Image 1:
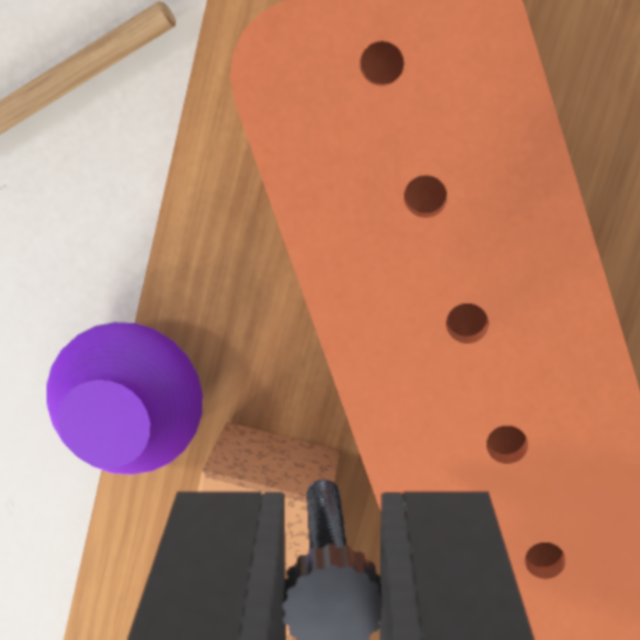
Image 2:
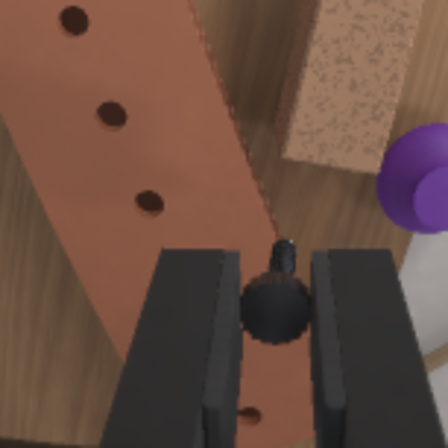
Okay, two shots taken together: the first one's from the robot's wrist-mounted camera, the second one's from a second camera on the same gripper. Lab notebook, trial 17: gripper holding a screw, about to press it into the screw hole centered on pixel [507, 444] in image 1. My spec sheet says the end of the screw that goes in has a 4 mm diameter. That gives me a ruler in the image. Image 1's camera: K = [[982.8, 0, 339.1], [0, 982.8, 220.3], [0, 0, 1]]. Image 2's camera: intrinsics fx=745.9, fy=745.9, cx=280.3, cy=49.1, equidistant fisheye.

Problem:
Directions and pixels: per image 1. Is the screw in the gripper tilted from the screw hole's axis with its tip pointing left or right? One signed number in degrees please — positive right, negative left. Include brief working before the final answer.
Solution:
Tip at [323, 493]
20 mm back along its center line: [333, 605]
If it were straight, that would be at [300, 595]
The difference has a component of 33.0 px right
At about 10.63 px/mm, that's 33.0 / 10.63 = 3.1 mm
Its rear end leans asin(3.1 / 20) = 9° that way, so its tip points left
Final answer: -9
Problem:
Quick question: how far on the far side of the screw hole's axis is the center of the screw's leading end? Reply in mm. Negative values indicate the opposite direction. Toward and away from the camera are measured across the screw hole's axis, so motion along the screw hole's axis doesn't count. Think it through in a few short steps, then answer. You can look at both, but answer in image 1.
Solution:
Image 1: tip at [323, 493], screw hole at [507, 444]
Image 2: tip at [284, 249], screw hole at [148, 204]
Let g be the gap along the axis, d the offset away from image 1's camera, and s the offset to the right in image 1
s ≈ -21.9 mm
In image 1 it looks 2.5 mm out along the axis: 0.42 g + 0.89 d + 0.18 s = 2.5
In image 2 it looks 3.1 mm out along the axis: 0.41 g - 0.89 d + 0.2 s = 3.1
Solving: g = 16.8 mm, d = -0.7 mm
Final answer: -0.7
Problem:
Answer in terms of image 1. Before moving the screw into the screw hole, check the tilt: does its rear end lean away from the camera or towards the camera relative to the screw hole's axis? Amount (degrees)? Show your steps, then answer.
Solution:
If it were straight, the screw would be seen about 28° from end-on
It's seen about 31° from end-on
Its rear end leans 31 - 28 = 3° away from the camera, so its tip points towards the camera
Final answer: away, 3°
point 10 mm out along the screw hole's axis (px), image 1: [513, 480]
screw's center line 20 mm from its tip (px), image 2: [275, 312]
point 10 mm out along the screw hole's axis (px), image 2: [144, 229]
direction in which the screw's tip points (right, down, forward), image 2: [0.06, -0.15, 0.99]
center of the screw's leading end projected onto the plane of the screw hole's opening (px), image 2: [275, 205]
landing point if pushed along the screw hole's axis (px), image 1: [336, 432]
